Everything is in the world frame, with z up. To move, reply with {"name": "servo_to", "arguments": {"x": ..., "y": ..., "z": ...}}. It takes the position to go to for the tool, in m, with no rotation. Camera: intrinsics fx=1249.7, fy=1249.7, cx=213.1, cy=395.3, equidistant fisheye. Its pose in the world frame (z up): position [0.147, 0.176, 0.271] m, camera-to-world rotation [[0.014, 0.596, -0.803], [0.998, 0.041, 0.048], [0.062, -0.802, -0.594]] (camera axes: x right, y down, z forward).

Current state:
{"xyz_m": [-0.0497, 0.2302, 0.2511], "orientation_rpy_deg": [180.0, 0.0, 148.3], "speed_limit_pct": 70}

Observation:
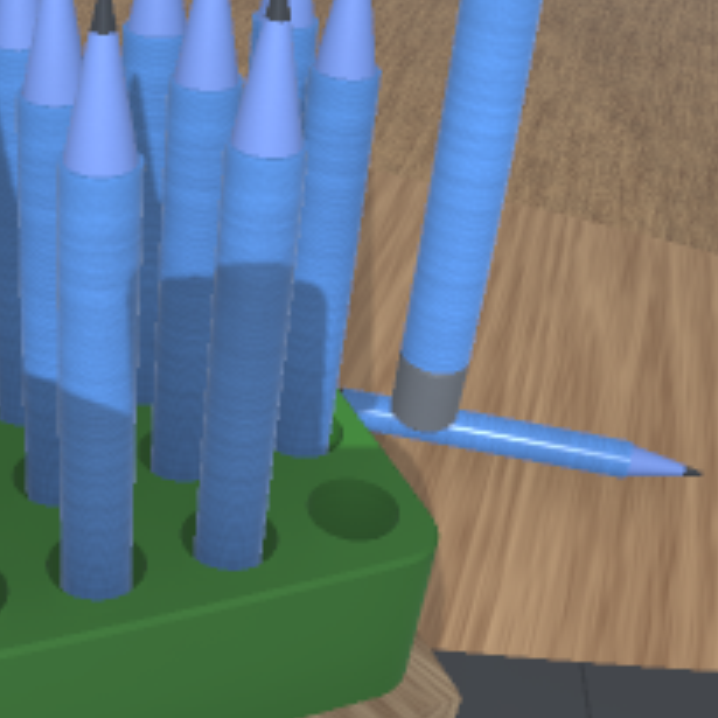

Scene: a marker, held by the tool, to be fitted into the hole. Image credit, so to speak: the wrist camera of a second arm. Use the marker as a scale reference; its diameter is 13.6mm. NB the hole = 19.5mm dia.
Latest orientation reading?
[180.0, 0.0, 148.3]
